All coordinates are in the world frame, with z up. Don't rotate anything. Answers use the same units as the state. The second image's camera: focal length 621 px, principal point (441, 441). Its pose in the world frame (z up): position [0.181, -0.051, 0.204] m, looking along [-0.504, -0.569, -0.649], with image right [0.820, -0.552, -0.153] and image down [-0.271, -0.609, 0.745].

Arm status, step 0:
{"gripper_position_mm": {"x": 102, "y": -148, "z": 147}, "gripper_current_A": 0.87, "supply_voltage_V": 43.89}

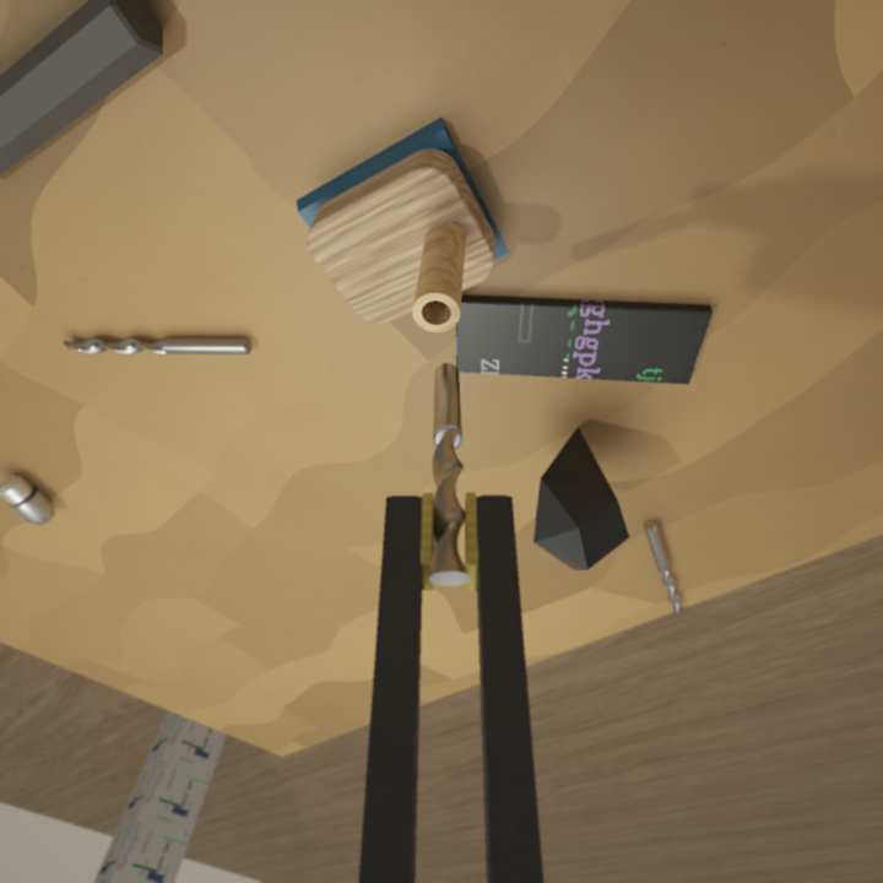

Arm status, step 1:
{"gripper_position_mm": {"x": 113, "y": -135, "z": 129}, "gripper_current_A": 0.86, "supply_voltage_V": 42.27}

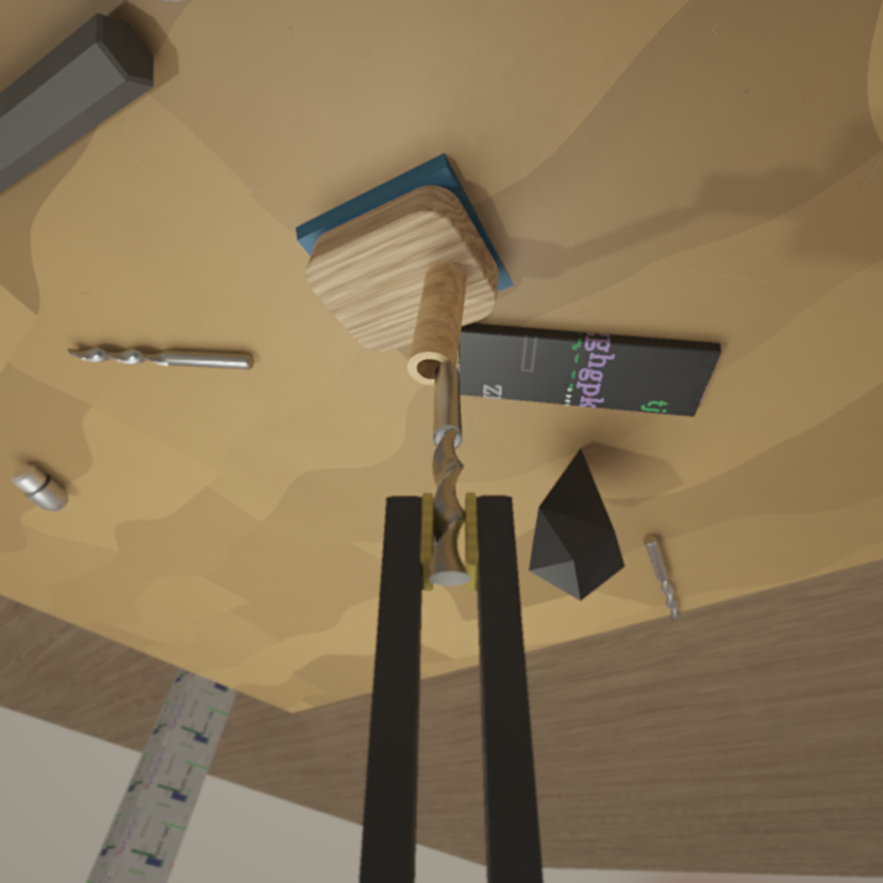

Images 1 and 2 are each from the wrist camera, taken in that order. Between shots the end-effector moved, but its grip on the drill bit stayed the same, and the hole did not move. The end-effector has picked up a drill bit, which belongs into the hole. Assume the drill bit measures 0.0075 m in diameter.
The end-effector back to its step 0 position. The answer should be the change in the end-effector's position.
{"x": -11, "y": -13, "z": 18}

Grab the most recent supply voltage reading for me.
42.27 V

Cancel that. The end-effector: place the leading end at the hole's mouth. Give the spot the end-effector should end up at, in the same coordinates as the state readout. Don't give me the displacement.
{"x": 108, "y": -133, "z": 127}

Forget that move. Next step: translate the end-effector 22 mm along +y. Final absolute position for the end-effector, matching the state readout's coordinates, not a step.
{"x": 113, "y": -113, "z": 129}
